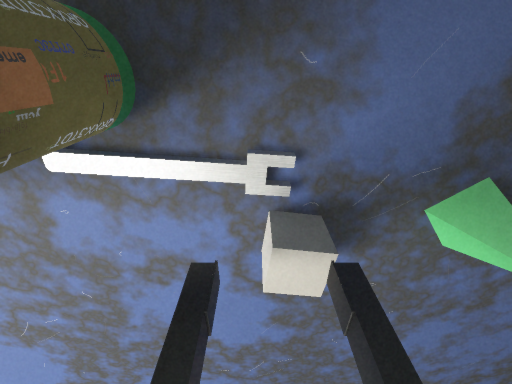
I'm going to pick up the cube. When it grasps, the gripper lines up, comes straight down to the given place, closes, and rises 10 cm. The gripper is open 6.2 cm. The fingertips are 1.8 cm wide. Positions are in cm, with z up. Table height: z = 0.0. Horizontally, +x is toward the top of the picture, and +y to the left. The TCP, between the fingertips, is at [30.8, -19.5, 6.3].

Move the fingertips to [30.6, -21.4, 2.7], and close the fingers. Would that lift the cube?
Yes

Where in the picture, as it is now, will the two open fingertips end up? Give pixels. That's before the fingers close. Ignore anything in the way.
[254, 233] and [341, 233]

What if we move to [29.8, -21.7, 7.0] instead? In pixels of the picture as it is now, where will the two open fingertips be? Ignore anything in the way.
[258, 293] and [369, 293]

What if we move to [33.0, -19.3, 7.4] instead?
[208, 257] and [339, 257]

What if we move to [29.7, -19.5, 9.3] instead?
[211, 339] and [343, 339]

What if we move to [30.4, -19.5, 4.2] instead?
[224, 251] and [318, 251]

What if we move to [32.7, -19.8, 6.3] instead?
[223, 245] and [341, 245]

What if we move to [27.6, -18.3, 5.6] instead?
[206, 297] and [300, 297]

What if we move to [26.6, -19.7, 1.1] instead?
[234, 258] and [306, 258]
